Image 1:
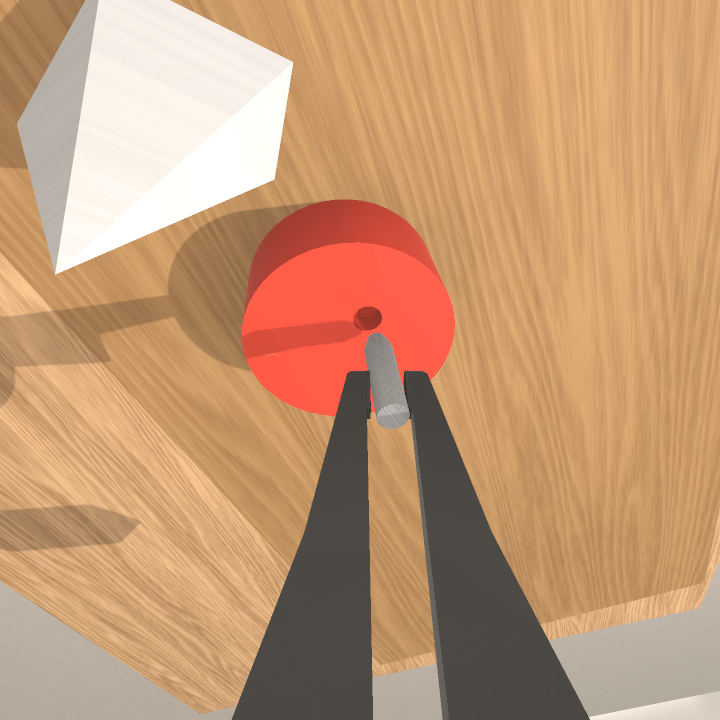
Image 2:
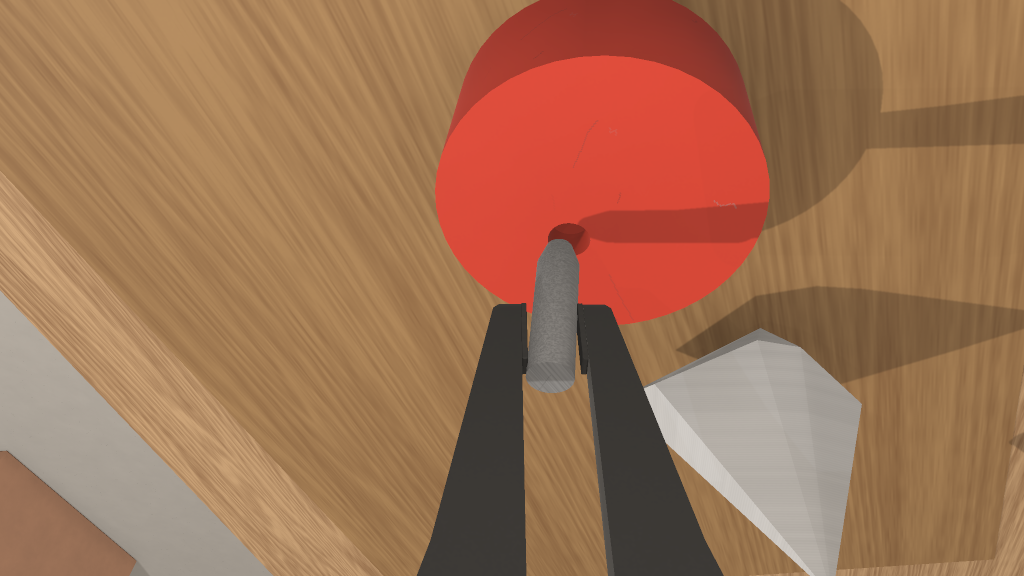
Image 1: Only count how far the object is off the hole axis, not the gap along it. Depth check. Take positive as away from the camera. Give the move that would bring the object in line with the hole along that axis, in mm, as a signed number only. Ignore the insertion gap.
-4

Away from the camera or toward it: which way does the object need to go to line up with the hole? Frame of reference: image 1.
toward

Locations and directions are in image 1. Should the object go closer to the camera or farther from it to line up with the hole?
Closer

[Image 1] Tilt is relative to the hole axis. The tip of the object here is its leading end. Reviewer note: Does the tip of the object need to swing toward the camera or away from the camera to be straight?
The tip needs to swing 2° toward the camera.

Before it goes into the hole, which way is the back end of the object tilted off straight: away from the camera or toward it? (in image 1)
The back end is tilted 2° toward the camera.

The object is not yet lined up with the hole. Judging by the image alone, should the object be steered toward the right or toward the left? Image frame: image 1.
Toward the left
